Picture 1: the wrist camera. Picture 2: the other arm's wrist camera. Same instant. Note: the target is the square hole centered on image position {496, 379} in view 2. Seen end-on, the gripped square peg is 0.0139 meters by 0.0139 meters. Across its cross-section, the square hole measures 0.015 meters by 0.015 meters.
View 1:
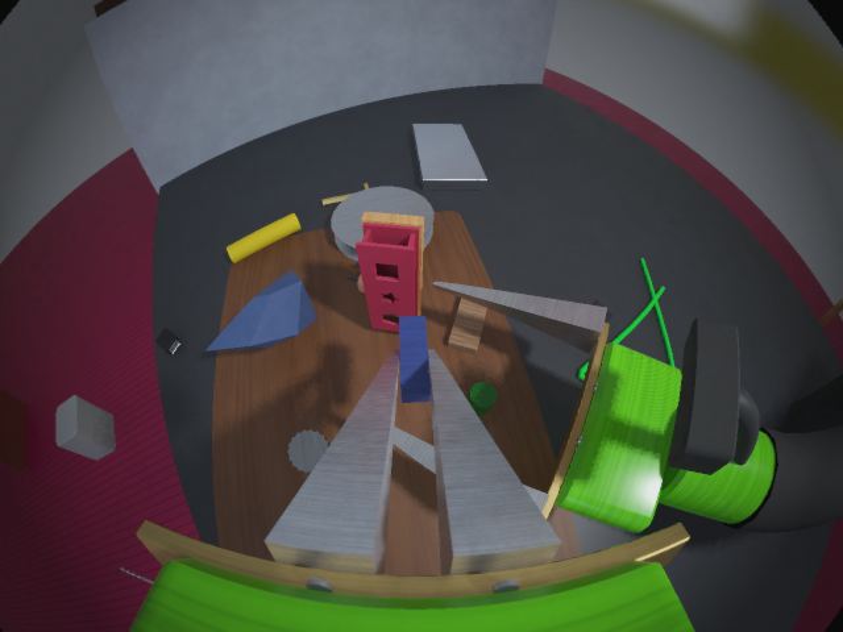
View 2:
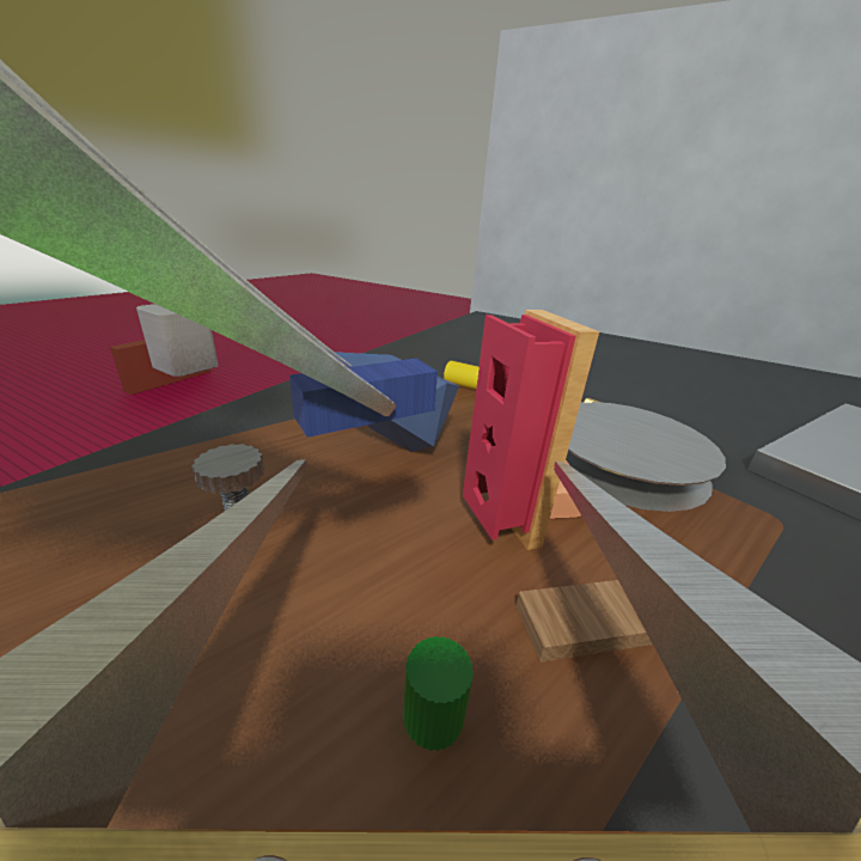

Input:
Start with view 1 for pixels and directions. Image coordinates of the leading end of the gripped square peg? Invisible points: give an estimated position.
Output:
(412, 323)
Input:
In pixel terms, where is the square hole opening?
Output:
(386, 272)
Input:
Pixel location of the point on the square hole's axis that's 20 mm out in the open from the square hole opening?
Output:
(379, 297)
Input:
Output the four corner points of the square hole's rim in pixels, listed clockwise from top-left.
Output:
(374, 263), (397, 266), (398, 281), (376, 278)
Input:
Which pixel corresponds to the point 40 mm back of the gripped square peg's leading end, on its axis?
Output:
(415, 393)
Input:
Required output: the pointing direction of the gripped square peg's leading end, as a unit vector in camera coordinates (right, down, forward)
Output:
[-0.04, -0.86, 0.51]
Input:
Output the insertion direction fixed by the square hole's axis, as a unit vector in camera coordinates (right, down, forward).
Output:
[0.16, -0.85, 0.51]
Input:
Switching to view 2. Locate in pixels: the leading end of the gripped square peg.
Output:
(425, 384)
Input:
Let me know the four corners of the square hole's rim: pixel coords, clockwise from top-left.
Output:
(491, 357), (508, 368), (502, 402), (486, 389)
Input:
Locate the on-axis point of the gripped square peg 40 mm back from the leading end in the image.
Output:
(306, 404)
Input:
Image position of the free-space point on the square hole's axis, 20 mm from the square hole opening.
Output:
(454, 382)
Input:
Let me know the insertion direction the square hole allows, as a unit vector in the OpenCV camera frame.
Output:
[0.94, -0.10, 0.32]
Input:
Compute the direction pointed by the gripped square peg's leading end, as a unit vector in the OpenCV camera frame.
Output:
[0.85, -0.20, 0.48]
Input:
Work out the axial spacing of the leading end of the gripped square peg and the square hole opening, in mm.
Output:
41 mm
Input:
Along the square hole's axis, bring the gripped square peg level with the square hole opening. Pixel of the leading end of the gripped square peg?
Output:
(530, 376)
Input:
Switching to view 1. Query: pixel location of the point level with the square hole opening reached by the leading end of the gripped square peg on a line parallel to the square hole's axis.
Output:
(423, 266)
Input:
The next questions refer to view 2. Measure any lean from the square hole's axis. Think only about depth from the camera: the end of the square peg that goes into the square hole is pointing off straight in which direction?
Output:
Away from the camera
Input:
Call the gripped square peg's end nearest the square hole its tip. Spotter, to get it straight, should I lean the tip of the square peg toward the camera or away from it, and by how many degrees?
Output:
Toward the camera, 11°
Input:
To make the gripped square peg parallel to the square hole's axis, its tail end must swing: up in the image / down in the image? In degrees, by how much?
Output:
up, 5°
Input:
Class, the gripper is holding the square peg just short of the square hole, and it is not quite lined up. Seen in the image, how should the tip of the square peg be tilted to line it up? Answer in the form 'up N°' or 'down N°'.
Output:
down 5°
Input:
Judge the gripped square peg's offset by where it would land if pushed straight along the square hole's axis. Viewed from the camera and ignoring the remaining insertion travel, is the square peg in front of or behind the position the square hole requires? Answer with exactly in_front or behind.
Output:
in_front
